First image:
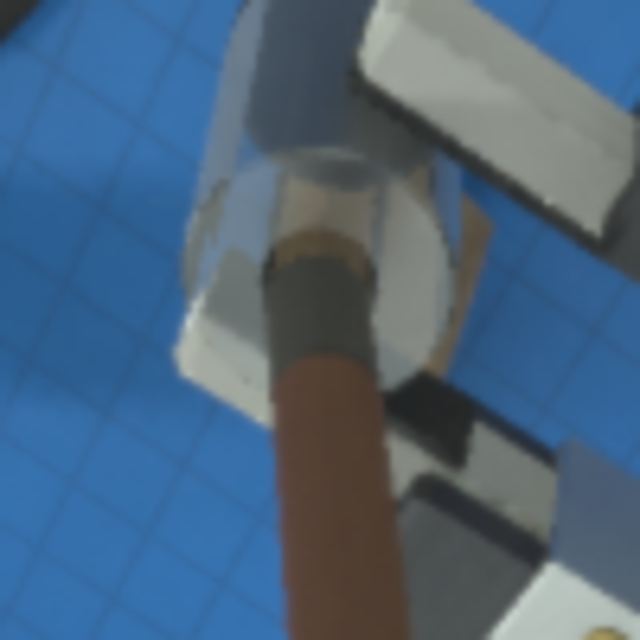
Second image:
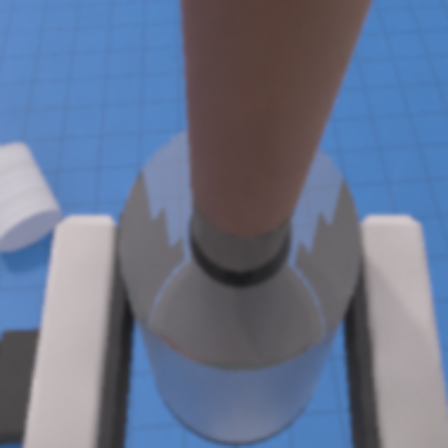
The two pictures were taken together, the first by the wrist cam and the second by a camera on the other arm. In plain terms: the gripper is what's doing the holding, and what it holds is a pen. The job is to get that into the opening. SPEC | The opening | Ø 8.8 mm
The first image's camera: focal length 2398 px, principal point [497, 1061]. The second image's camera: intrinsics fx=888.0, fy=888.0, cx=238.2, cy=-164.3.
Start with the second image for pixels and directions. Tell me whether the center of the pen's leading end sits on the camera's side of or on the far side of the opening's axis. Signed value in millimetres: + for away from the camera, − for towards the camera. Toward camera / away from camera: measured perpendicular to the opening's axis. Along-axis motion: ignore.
+0.1
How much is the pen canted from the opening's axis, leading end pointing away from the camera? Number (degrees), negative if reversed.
+7
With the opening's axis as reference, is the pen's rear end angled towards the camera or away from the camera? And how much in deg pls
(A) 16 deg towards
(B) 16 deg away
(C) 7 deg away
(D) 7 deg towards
D
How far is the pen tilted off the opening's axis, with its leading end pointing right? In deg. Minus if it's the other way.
-1
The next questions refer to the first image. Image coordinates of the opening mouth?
[319, 284]
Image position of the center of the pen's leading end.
[316, 297]
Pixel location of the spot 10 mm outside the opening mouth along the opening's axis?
[311, 349]
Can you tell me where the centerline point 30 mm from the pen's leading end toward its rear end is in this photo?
[339, 533]
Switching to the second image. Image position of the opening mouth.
[240, 231]
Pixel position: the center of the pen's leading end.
[239, 221]
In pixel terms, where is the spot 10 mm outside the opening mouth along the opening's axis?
[241, 187]
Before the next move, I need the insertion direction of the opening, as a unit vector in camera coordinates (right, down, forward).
[-0.01, 0.66, 0.75]
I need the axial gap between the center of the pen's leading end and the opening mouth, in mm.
2.1 mm
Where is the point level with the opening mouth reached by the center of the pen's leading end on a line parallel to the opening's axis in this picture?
[239, 229]
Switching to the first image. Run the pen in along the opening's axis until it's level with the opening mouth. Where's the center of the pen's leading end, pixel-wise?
[317, 284]
